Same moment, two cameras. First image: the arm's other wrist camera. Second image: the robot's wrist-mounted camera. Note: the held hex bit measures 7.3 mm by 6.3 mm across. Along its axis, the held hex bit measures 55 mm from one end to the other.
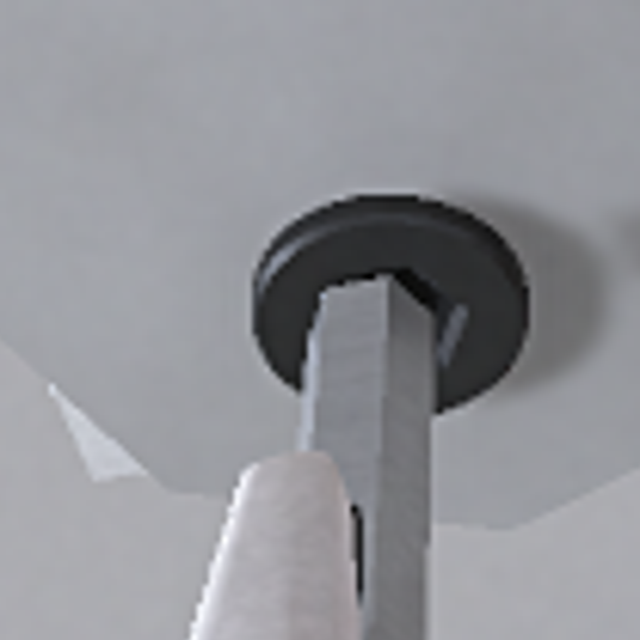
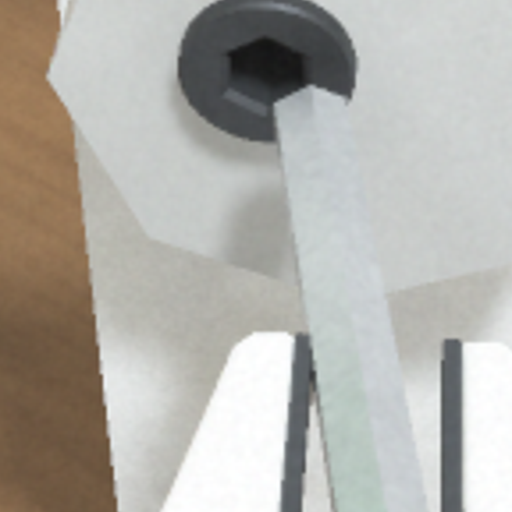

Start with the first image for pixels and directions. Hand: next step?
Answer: Tilt the held hex bit's back end 10° farther from the camera, pivoting on its tip. Move the held hex bit 1 mm right and 4 mm farther from the camera. Then push it straight in.
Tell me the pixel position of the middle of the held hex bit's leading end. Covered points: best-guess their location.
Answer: [371, 325]
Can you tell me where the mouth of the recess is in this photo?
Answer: [389, 324]
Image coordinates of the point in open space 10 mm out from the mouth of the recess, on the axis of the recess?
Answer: [386, 442]
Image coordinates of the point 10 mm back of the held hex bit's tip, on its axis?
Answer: [365, 422]
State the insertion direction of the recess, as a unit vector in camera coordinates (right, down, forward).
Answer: [0.05, -0.66, 0.75]
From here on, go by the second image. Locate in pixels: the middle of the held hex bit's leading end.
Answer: [309, 113]
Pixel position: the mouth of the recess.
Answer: [266, 77]
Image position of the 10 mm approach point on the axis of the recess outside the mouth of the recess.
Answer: [257, 148]
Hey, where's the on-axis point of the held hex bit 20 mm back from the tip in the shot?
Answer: [338, 275]
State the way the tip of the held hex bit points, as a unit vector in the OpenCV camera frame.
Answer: [-0.12, -0.68, 0.72]
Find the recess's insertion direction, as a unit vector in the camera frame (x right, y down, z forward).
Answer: [0.05, -0.66, 0.75]
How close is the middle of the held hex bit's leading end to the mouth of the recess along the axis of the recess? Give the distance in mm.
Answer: 5 mm
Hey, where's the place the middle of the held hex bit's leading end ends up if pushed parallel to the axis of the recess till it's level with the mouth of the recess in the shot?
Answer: [312, 80]
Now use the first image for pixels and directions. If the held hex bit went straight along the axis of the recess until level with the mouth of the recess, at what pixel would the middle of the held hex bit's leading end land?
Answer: [373, 270]
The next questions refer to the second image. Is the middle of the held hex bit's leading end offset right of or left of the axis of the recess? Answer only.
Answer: right
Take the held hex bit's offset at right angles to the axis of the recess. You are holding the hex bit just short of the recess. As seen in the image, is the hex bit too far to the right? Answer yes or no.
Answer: Yes
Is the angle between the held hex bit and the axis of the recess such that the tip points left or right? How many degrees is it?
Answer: 10° left
